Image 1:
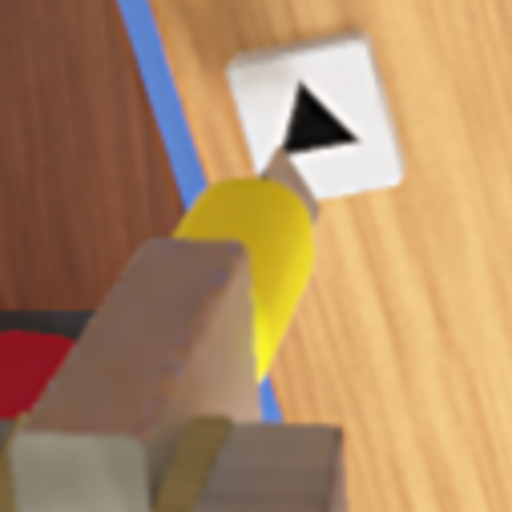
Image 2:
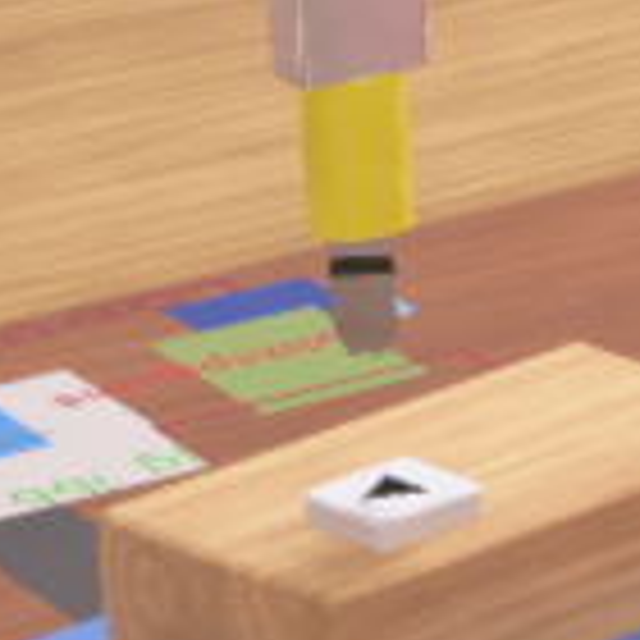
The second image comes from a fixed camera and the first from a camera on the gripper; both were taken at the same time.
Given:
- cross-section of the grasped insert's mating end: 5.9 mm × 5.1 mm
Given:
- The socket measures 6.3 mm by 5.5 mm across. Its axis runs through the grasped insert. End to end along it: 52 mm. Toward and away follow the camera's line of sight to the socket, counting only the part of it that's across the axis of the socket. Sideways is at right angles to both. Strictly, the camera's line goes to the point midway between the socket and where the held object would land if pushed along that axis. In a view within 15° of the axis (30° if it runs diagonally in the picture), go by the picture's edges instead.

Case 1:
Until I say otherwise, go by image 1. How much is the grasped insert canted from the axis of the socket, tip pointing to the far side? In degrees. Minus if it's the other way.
0
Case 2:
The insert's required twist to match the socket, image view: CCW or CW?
CCW
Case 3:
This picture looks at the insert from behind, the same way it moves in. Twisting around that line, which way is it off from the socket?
Clockwise.
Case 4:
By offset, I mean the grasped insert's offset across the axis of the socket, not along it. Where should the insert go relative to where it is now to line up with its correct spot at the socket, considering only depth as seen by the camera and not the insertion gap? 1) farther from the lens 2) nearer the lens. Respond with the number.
1
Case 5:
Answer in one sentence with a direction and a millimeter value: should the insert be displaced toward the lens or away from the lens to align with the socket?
It should be displaced 1 mm away from the lens.
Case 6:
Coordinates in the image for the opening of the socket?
[313, 126]
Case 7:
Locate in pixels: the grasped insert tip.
[287, 174]
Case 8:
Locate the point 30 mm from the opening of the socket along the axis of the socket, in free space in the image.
[230, 281]
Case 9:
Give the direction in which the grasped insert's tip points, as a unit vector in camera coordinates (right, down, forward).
[0.02, -0.40, 0.92]
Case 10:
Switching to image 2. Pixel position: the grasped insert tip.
[368, 351]
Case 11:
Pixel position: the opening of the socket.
[392, 488]
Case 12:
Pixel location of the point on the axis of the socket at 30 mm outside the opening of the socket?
[373, 179]
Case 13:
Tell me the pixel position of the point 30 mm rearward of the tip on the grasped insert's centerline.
[348, 38]
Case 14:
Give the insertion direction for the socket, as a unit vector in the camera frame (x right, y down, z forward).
[0.04, 0.95, 0.31]
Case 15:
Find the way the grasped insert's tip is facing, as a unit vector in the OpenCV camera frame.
[0.04, 0.95, 0.31]
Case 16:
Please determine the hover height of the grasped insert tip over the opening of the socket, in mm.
13 mm
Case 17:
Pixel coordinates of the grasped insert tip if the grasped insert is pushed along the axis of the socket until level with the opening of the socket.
[376, 489]
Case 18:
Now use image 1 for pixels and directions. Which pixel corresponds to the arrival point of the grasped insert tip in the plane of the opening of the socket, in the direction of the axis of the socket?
[320, 111]
